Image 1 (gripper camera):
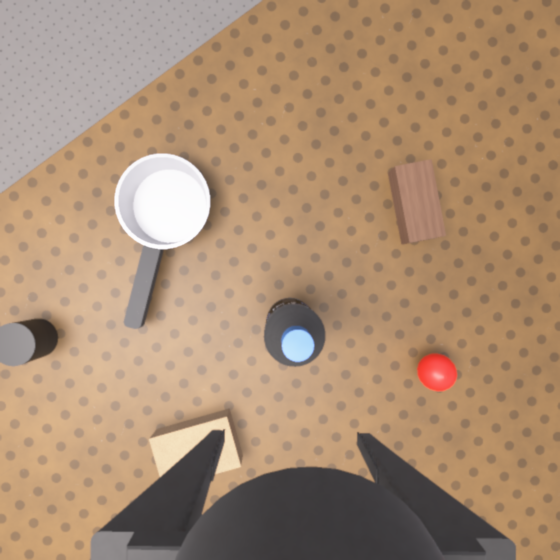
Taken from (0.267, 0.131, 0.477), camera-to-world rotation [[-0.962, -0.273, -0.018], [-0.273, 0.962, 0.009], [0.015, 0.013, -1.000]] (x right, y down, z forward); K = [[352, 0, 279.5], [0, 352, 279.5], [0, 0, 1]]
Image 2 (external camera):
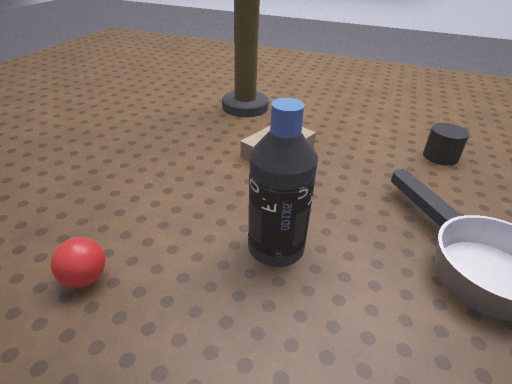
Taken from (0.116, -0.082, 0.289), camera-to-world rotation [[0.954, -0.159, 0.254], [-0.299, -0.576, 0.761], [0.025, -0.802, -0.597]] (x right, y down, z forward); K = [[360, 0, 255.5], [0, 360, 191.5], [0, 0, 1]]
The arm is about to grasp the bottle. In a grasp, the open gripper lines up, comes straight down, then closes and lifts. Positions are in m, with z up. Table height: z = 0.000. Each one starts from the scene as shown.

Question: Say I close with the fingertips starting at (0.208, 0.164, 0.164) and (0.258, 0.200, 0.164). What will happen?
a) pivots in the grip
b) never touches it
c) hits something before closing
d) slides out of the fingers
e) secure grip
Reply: e

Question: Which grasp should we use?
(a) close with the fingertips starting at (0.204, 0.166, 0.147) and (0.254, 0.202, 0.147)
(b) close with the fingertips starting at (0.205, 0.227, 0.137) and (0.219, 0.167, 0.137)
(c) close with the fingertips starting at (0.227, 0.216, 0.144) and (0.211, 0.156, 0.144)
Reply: (a)

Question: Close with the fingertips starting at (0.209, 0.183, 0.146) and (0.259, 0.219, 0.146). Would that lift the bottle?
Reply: No

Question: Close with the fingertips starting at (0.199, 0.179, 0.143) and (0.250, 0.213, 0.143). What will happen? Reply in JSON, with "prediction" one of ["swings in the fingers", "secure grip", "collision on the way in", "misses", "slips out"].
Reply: {"prediction": "slips out"}

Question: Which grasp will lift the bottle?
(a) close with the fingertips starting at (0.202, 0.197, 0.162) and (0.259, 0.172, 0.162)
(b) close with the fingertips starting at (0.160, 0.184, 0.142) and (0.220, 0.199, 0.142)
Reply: (a)

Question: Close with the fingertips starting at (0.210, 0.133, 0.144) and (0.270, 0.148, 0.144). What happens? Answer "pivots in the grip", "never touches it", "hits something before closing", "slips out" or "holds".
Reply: never touches it

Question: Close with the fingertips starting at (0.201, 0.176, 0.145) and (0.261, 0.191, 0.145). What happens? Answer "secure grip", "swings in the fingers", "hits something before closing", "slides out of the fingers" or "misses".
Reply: secure grip

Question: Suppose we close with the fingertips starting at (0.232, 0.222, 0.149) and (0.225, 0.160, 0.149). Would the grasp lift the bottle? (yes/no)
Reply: yes

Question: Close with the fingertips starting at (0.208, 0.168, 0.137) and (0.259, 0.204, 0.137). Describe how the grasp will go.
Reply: It's held firmly, and lifts cleanly.
